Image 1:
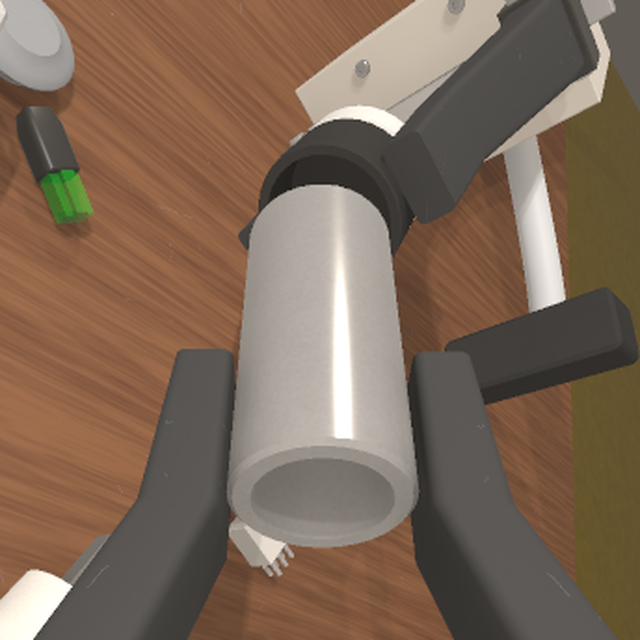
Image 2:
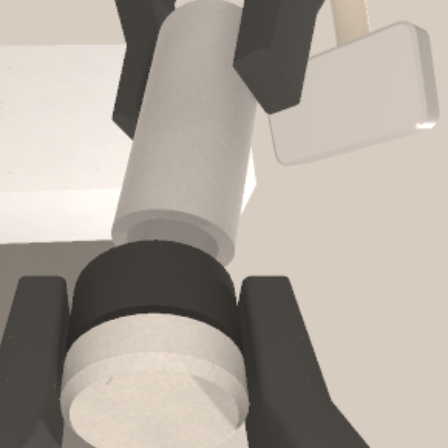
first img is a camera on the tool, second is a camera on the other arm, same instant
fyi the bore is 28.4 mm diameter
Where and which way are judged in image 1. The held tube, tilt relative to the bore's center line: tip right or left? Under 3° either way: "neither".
Left
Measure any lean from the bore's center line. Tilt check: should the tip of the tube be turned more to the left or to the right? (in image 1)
right
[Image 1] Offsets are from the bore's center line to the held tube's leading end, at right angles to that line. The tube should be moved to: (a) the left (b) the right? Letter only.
a
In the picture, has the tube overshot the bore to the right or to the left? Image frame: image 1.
It has overshot to the right.
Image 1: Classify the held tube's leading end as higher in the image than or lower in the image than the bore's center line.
Higher
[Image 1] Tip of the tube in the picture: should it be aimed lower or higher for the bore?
lower
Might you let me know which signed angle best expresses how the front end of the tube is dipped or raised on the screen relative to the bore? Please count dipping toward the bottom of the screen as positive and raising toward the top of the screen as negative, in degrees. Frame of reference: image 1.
-9.7°
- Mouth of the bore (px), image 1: (327, 221)
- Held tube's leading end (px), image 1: (319, 248)
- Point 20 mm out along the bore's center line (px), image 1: (296, 261)
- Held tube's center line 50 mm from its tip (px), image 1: (321, 445)
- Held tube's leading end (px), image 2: (172, 245)
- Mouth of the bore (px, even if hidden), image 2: (154, 300)
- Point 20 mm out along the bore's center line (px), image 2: (154, 237)
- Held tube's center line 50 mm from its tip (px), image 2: (205, 75)
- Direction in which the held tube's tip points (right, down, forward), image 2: [-0.19, 0.92, -0.35]
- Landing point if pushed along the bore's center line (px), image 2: (173, 298)
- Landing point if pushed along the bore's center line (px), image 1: (343, 215)
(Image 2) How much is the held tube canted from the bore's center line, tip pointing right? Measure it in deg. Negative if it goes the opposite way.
-10.6
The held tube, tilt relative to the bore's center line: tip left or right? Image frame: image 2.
Left
